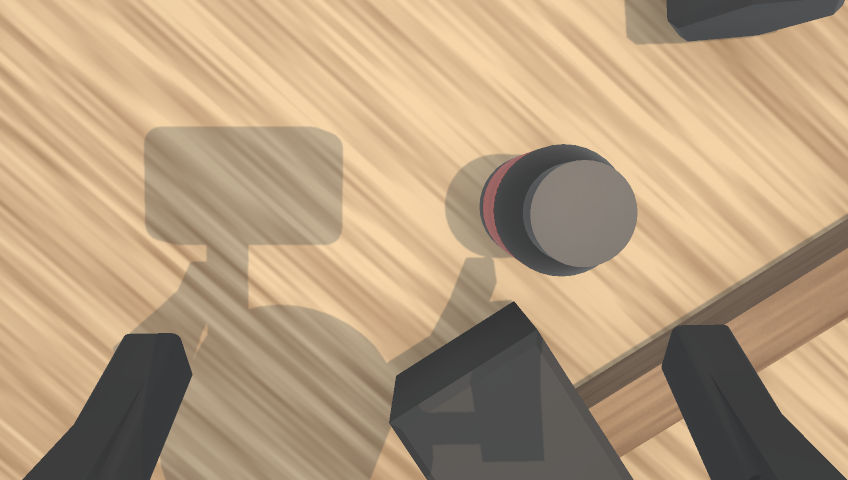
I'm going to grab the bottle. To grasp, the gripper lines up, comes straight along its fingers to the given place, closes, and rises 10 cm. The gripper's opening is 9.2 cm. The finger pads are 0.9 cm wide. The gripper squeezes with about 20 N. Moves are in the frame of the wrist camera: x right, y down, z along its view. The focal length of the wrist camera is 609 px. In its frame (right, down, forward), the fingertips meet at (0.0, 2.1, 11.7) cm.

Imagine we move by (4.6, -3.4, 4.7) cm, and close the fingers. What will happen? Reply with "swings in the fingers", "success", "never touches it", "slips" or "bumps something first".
success

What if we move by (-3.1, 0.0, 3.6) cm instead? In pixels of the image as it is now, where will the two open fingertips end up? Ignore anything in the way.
(119, 328) and (485, 322)

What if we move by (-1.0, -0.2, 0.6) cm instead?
(148, 338) and (603, 331)
